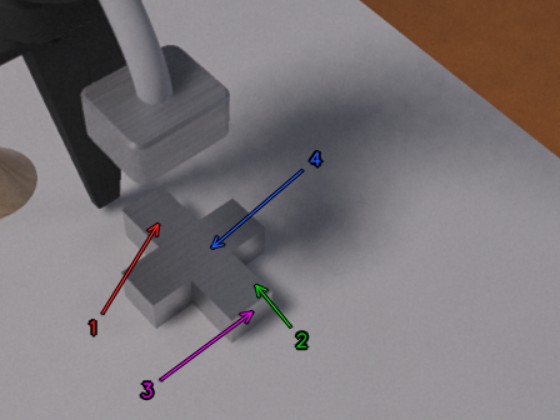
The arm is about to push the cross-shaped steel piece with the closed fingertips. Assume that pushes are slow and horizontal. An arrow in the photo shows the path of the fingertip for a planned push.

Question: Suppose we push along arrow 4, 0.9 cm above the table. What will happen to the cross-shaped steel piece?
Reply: It slides along with almost no turn.
